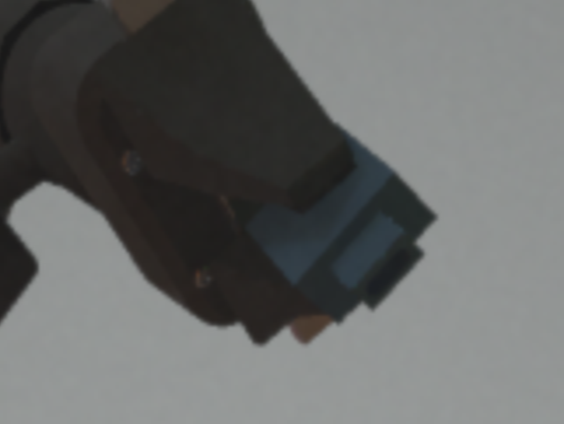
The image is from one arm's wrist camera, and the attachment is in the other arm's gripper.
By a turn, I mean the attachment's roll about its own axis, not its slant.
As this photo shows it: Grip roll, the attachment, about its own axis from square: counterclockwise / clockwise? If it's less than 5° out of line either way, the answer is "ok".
Counterclockwise
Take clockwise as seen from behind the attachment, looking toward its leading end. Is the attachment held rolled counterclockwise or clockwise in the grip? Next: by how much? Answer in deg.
17° clockwise
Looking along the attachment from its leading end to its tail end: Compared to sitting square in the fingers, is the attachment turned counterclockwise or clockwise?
Counterclockwise
